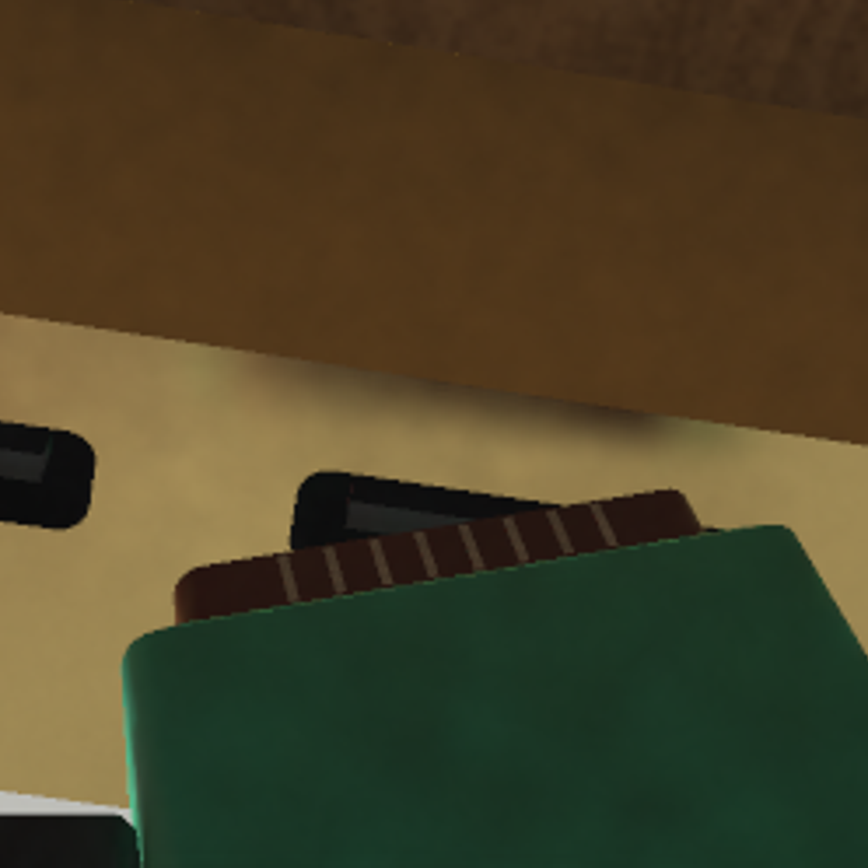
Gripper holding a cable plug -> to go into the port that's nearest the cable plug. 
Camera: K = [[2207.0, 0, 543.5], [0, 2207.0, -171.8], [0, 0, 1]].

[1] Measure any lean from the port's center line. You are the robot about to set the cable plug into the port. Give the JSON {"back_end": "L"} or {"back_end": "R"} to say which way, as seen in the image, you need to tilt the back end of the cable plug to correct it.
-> {"back_end": "L"}
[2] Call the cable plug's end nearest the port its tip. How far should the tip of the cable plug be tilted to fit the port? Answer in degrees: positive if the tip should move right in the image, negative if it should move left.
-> +16°
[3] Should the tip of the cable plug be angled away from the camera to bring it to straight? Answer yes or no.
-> yes
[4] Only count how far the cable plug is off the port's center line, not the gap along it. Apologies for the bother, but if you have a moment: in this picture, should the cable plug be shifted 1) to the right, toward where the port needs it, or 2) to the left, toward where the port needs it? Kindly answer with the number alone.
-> 1
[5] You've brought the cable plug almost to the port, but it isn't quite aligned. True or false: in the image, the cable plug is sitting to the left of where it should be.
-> True
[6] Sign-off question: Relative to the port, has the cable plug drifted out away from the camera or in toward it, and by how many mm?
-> In toward the camera, 5.6 mm
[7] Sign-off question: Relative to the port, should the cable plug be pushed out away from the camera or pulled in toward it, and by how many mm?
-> Out away from the camera, 5.6 mm
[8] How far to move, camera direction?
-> 5.6 mm away from the camera.
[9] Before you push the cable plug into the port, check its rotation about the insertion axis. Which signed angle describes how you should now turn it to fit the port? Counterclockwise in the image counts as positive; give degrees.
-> -9°
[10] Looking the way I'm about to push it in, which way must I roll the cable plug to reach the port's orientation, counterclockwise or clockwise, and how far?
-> Clockwise, 9°.
